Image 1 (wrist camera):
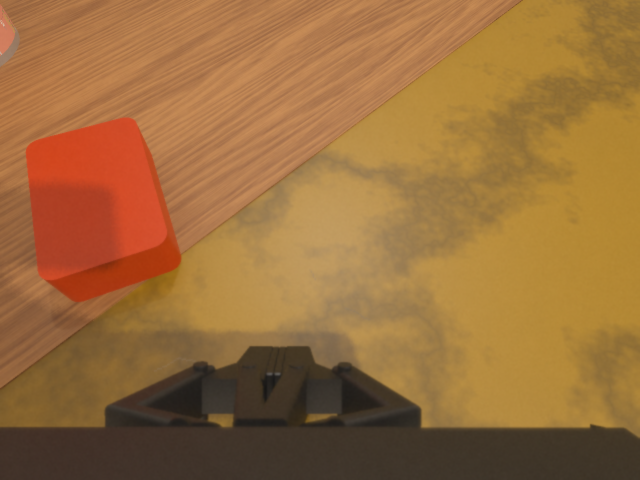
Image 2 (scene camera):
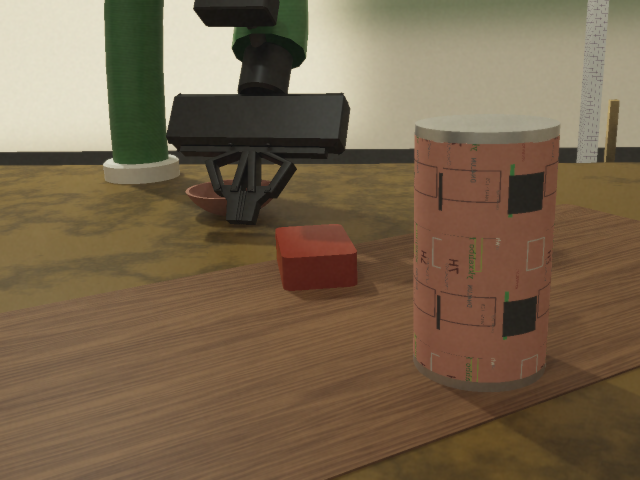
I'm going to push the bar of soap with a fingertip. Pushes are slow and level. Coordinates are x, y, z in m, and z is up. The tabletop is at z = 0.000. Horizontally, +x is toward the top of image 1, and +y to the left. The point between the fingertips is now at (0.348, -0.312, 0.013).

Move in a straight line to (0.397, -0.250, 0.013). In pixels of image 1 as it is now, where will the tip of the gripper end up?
(142, 244)

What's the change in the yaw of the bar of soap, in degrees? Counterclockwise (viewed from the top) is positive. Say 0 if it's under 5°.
0
